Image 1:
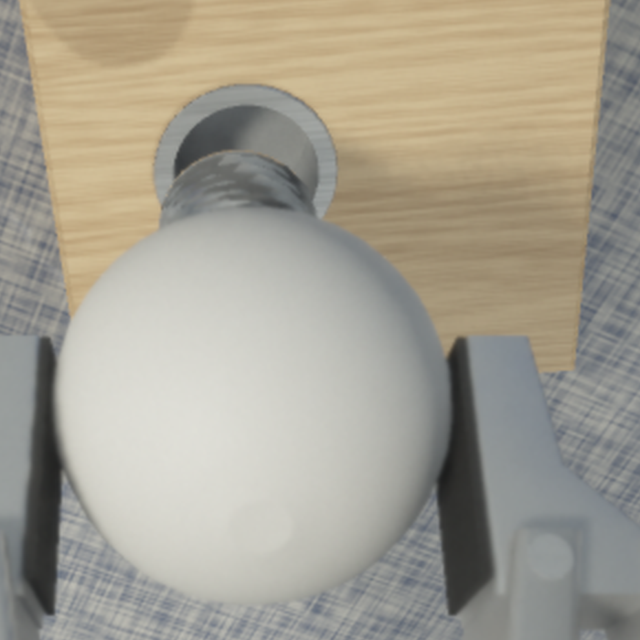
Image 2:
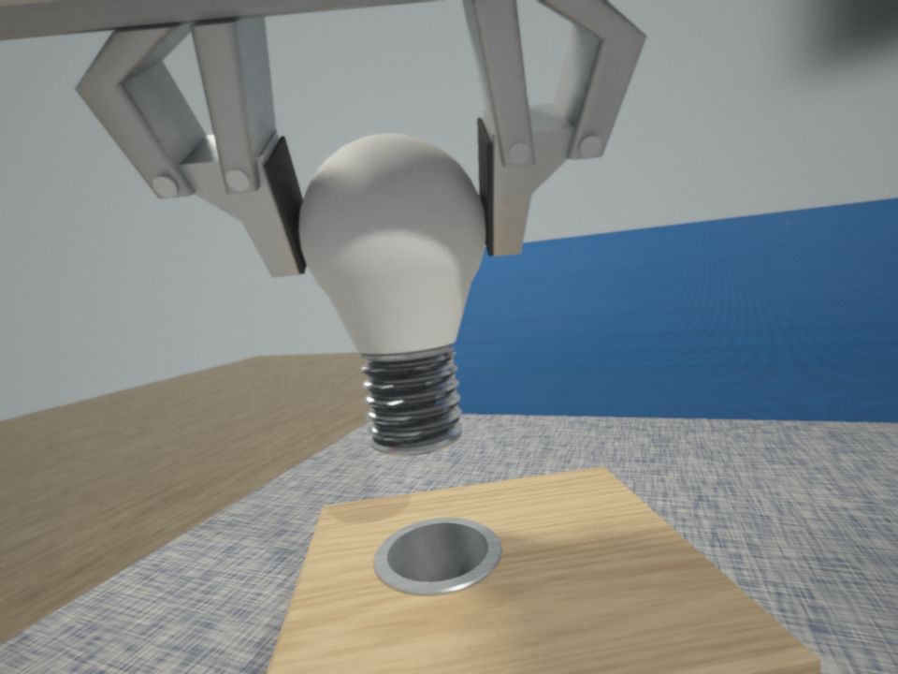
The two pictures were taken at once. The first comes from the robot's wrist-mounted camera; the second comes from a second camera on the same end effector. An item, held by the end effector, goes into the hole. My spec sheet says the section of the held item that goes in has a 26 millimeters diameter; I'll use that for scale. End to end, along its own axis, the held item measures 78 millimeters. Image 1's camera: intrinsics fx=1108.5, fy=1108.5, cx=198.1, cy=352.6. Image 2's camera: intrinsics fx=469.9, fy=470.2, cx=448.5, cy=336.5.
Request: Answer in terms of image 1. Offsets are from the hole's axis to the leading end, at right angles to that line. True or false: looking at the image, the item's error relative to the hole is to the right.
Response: False
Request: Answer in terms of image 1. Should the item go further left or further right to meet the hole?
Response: right
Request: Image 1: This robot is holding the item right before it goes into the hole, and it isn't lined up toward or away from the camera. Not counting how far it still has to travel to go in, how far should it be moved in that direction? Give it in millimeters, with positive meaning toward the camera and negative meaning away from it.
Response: -3.9 mm
